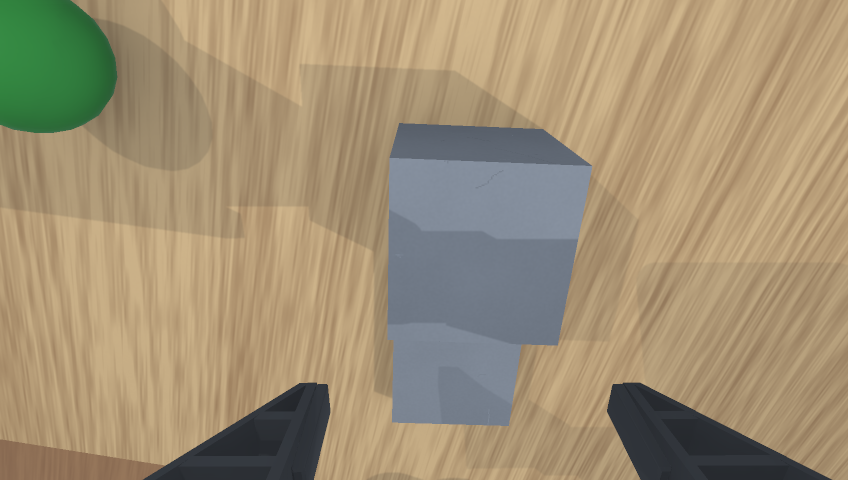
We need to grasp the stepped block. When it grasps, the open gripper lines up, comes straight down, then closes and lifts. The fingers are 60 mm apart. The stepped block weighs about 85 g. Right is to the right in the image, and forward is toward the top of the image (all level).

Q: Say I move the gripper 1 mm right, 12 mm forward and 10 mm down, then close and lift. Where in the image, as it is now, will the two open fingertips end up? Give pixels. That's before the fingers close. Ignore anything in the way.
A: [338, 325] and [605, 325]

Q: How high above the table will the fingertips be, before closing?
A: 43 mm

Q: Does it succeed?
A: No
